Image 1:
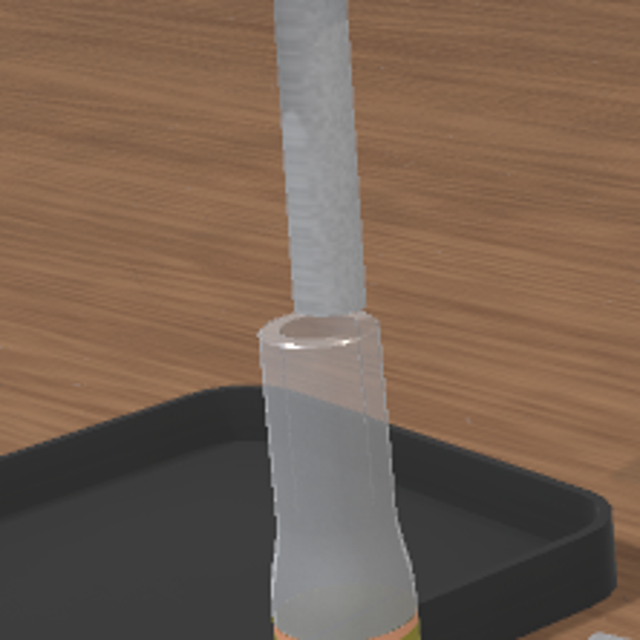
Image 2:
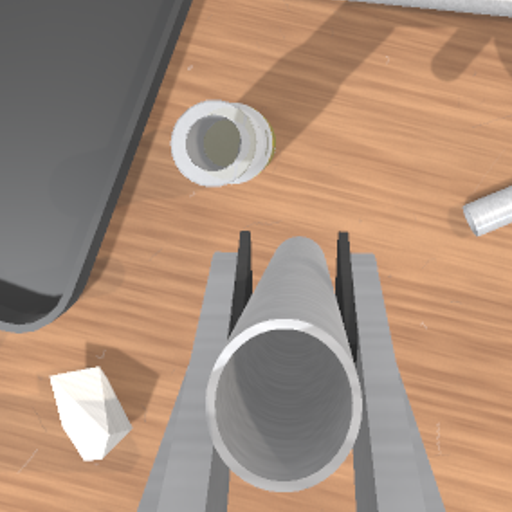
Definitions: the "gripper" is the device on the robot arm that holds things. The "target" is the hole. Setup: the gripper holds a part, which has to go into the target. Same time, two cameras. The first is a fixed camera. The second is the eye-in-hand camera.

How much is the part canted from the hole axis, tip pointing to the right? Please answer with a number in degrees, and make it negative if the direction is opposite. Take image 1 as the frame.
-1
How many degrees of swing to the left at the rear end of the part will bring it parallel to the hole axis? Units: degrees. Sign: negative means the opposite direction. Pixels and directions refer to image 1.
1
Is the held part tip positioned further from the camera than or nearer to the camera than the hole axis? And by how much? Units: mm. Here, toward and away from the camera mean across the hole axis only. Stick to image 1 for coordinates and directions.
Nearer, 30 mm
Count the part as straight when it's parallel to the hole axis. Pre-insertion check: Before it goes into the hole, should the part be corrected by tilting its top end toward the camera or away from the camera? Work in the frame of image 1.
Its top end should be tilted 4° toward the camera.
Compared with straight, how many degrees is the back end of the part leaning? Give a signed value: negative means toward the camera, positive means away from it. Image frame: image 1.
+4°
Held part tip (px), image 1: (330, 307)
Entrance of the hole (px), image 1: (318, 326)
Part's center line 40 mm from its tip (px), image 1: (312, 37)
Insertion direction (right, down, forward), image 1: [0.09, 0.98, 0.17]
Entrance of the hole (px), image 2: (213, 142)
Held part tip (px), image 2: (299, 264)
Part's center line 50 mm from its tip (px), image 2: (294, 305)
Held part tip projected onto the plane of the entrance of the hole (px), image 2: (298, 254)
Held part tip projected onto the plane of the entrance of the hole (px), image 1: (337, 387)
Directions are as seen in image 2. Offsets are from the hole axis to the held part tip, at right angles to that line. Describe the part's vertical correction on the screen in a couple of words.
Move it up
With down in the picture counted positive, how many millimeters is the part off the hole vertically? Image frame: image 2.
24 mm
